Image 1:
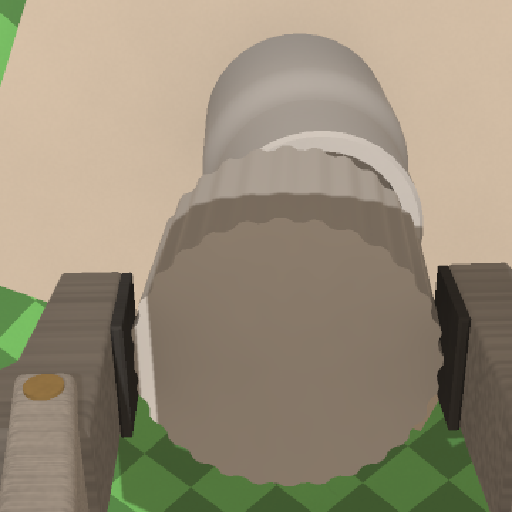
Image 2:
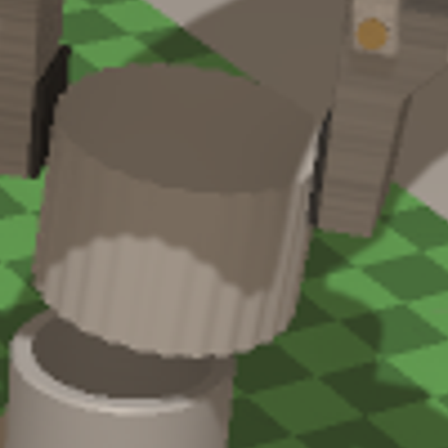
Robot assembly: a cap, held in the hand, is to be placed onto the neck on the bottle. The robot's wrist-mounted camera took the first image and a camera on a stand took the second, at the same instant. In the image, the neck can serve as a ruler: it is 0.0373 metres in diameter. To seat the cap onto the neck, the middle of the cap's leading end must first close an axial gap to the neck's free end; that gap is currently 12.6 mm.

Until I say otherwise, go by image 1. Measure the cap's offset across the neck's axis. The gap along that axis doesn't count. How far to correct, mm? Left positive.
-5.7 mm
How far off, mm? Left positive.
5.7 mm
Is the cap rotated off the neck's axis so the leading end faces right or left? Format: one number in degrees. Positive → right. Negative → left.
4
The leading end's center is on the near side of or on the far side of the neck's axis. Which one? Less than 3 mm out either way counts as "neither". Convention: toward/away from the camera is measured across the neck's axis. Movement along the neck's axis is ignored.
neither
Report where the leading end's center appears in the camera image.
(289, 272)
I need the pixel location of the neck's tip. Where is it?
(317, 234)
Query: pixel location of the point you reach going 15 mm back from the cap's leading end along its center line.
(287, 315)
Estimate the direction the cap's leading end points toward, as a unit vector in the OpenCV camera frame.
[0.07, -0.46, 0.88]
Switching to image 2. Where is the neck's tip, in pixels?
(123, 351)
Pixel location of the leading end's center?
(163, 286)
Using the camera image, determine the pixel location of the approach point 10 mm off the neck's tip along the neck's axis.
(127, 297)
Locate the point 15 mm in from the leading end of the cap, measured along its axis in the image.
(178, 204)
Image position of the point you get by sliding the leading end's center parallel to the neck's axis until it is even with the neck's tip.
(157, 354)
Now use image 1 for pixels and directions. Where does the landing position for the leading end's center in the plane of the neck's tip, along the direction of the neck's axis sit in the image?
(285, 241)
